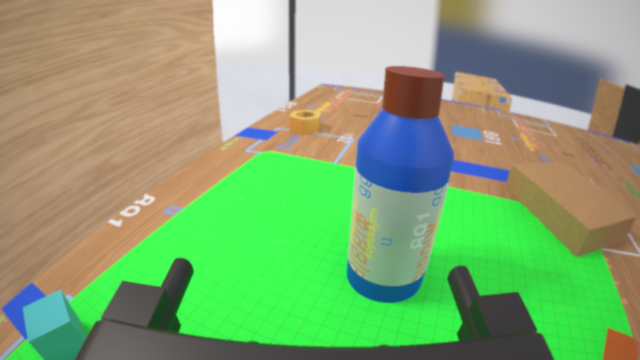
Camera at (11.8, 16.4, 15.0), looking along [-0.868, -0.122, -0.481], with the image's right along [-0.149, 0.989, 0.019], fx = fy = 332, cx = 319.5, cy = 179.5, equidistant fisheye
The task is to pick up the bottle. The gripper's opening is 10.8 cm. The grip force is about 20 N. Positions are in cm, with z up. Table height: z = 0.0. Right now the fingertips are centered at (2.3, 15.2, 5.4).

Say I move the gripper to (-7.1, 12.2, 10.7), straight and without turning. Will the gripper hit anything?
Yes.
